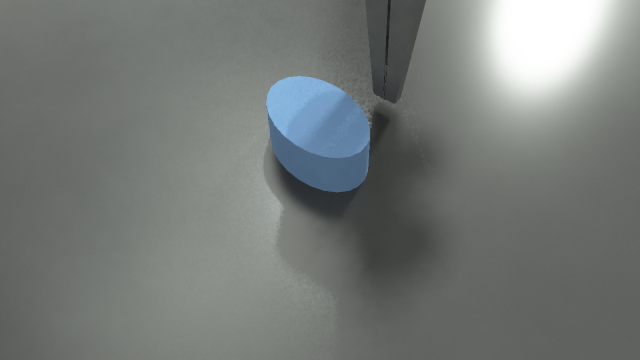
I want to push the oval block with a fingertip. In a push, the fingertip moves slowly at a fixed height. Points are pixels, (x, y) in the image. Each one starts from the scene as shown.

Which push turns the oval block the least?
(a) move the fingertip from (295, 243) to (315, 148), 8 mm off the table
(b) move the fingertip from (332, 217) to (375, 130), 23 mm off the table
(a)

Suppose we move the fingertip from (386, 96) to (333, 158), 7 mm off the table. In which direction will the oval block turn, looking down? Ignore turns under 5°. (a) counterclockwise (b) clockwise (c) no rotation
b

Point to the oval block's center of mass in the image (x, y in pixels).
(317, 133)

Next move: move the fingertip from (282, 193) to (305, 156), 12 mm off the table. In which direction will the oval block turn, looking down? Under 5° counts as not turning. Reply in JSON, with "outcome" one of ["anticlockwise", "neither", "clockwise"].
{"outcome": "neither"}

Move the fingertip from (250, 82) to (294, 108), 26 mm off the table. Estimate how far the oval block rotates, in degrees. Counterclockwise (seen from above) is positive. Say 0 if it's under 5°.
0

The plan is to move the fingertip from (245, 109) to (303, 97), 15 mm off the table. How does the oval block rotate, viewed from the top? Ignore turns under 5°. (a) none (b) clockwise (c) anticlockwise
b
